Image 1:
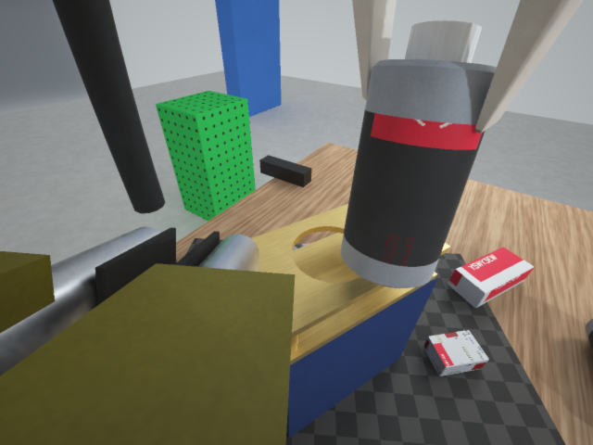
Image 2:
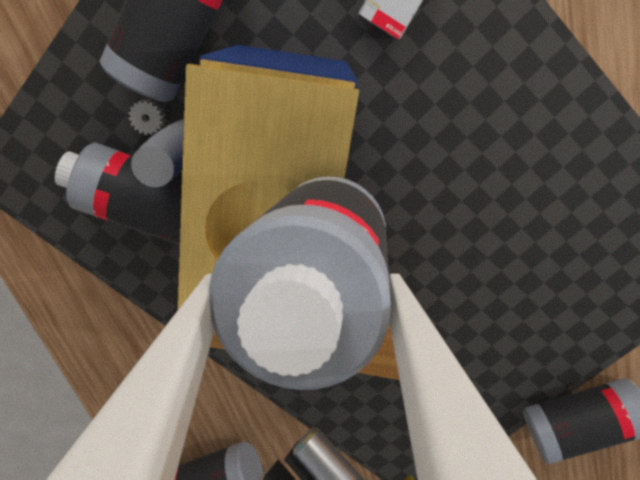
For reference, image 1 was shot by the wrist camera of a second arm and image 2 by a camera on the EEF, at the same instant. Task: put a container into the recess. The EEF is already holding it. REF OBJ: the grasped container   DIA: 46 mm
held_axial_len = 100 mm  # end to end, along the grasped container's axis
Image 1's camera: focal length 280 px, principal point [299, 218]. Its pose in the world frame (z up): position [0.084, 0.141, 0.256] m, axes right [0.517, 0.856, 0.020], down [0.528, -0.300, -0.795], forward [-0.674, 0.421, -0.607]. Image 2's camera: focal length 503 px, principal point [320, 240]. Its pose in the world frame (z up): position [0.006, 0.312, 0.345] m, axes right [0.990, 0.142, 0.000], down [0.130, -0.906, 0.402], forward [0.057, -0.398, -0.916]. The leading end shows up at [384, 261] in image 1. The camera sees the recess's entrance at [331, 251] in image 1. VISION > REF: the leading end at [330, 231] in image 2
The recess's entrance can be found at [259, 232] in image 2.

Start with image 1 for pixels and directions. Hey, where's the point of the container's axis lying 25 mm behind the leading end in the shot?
[395, 217]
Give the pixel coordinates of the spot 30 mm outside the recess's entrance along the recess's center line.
[336, 210]
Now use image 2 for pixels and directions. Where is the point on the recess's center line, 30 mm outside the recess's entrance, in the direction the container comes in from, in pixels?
[250, 262]
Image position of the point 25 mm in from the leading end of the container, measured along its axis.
[323, 246]
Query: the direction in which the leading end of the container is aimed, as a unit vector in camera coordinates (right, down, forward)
[0.11, -0.23, 0.97]
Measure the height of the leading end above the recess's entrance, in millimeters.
13.0
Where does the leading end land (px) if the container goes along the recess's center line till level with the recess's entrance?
[329, 220]
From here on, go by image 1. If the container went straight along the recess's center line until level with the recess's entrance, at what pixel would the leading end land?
[379, 278]
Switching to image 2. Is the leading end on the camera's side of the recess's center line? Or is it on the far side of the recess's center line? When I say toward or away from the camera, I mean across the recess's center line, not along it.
Camera's side
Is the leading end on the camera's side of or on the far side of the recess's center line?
Camera's side
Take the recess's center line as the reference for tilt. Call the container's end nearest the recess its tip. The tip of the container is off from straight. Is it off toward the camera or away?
away
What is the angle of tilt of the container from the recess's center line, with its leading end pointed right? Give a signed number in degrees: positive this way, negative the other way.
8
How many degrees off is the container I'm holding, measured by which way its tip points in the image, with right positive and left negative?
8°
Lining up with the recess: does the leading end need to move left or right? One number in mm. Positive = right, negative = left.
-30.1
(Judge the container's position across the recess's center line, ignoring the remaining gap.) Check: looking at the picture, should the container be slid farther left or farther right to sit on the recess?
Farther left
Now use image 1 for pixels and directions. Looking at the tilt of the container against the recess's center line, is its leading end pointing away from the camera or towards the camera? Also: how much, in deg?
12° towards
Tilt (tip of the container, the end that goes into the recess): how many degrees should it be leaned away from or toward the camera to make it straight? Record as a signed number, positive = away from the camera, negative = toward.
12°
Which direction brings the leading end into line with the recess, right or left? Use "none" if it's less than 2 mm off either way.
Left
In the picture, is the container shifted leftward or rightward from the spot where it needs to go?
It's shifted rightward.
